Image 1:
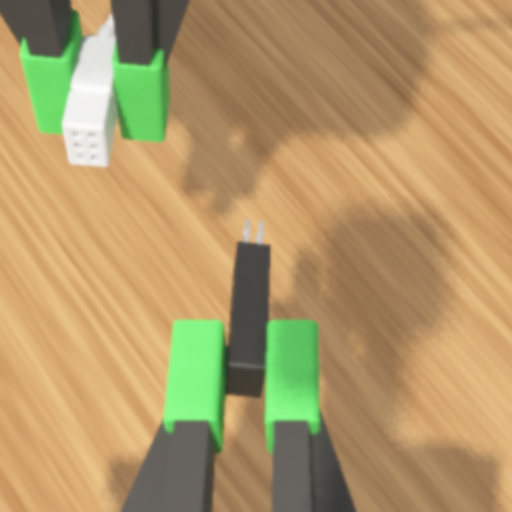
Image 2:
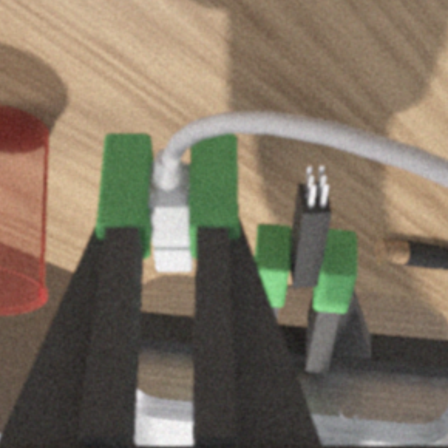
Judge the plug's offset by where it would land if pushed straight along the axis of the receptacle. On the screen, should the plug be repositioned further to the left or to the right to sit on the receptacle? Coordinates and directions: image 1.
It should be repositioned further to the left.
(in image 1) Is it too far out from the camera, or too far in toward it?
Too far out from the camera, 15 mm.
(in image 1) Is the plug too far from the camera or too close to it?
Too far from the camera, by 15 mm.
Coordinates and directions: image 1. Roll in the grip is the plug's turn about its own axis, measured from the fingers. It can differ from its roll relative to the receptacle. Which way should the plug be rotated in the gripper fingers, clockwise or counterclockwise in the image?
Counterclockwise
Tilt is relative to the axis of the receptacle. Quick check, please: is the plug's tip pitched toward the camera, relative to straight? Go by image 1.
No
